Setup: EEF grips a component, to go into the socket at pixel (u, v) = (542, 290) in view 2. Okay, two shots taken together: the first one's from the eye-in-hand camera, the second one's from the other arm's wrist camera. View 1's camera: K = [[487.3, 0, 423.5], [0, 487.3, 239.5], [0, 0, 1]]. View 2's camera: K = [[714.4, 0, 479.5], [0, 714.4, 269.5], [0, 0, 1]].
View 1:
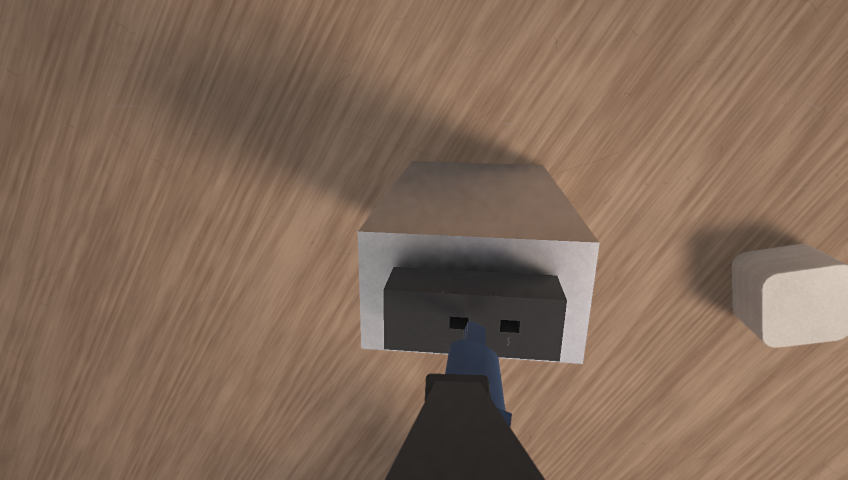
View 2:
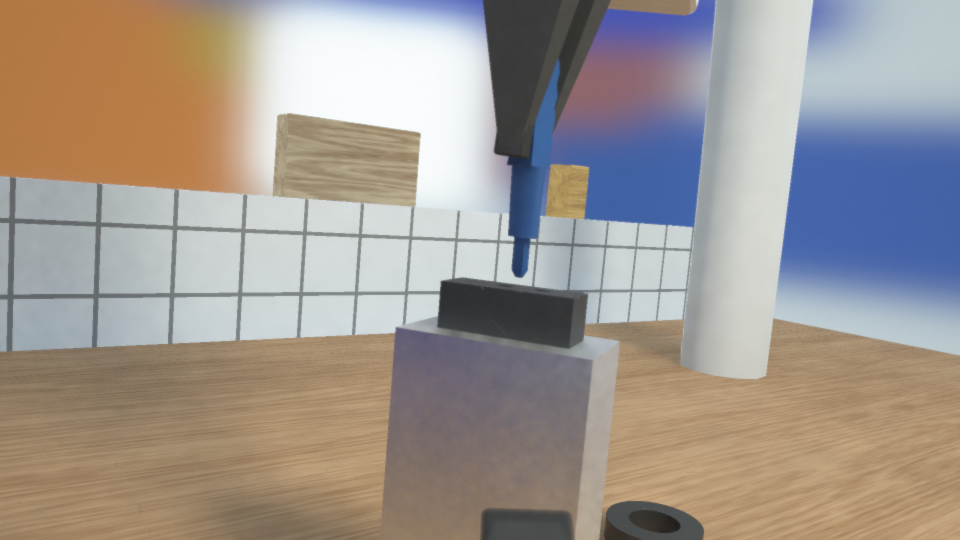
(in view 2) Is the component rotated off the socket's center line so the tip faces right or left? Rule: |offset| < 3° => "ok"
ok
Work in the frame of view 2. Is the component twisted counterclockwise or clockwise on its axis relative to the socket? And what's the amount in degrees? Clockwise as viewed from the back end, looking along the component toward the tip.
clockwise, 19°
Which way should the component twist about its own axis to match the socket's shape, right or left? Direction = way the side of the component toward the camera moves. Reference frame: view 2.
right
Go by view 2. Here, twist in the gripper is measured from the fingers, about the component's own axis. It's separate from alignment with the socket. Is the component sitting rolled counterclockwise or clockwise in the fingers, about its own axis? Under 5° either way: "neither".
clockwise
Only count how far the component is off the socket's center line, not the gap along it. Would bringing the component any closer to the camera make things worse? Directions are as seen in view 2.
No
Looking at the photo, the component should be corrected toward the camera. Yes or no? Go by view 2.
Yes
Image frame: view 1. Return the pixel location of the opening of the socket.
[510, 326]
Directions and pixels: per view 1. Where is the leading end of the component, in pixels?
[474, 324]
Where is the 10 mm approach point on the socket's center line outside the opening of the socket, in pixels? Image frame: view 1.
[513, 353]
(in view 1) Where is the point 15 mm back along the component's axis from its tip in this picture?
[473, 368]
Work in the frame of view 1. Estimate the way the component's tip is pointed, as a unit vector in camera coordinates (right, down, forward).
[0.10, -0.32, 0.94]
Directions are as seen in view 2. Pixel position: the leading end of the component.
[518, 277]
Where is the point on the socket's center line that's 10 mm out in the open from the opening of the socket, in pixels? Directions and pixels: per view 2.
[545, 251]
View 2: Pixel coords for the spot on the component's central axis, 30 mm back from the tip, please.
[529, 161]
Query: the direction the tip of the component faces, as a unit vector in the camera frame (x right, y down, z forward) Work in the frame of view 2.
[-0.08, 0.99, 0.10]
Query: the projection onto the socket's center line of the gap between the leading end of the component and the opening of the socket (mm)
2.5 mm
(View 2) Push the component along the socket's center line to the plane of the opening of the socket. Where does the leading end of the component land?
[517, 286]
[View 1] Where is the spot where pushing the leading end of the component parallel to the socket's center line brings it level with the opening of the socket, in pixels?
[474, 318]
